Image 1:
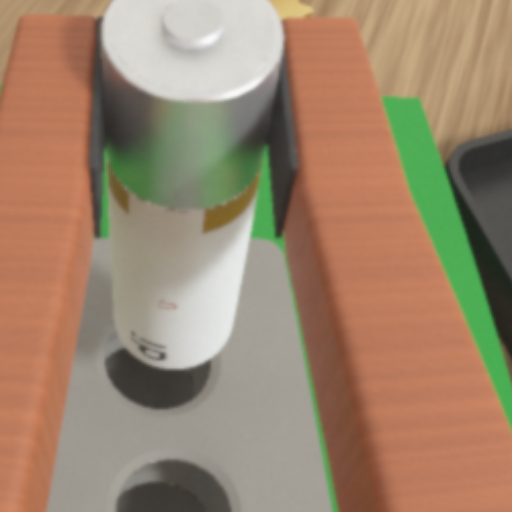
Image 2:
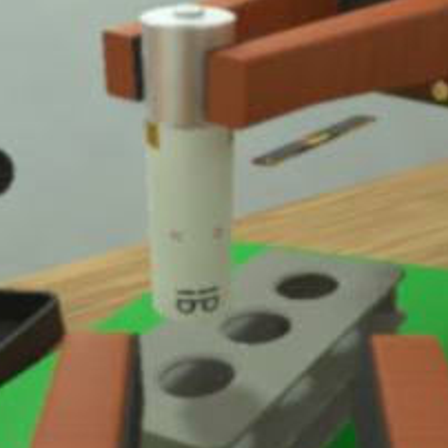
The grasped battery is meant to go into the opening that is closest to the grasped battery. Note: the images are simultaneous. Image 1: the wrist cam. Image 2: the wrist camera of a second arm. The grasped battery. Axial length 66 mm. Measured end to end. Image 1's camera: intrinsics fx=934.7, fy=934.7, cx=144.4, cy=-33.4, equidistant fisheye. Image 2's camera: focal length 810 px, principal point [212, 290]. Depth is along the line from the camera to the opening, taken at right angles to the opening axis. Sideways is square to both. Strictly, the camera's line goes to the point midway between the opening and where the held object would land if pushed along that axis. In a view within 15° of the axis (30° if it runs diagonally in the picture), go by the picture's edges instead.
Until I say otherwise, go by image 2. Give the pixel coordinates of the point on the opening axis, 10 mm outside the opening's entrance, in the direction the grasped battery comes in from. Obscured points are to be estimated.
[191, 338]
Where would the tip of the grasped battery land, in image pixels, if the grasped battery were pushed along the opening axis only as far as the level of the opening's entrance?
[202, 373]
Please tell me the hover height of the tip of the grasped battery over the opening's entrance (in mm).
19 mm
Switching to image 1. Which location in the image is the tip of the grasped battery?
[173, 316]
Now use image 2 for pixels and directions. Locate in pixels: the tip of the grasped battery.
[192, 303]
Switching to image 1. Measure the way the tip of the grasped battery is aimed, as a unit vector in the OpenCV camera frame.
[-0.01, 0.73, 0.68]
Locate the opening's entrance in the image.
[158, 358]
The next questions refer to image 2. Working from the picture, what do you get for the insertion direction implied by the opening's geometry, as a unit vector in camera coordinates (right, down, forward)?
[0.12, 0.90, 0.41]
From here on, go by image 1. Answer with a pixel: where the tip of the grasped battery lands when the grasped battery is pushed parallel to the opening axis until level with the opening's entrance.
[152, 363]
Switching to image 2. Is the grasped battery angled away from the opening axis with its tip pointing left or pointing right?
Left
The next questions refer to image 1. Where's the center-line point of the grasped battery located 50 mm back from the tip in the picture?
[186, 120]
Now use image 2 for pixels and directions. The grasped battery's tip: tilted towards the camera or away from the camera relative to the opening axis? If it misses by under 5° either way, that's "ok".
Away
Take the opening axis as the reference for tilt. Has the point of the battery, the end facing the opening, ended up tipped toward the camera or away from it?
Away from it
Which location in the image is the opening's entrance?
[196, 374]
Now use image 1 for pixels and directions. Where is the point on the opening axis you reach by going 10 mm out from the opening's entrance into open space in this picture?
[169, 334]
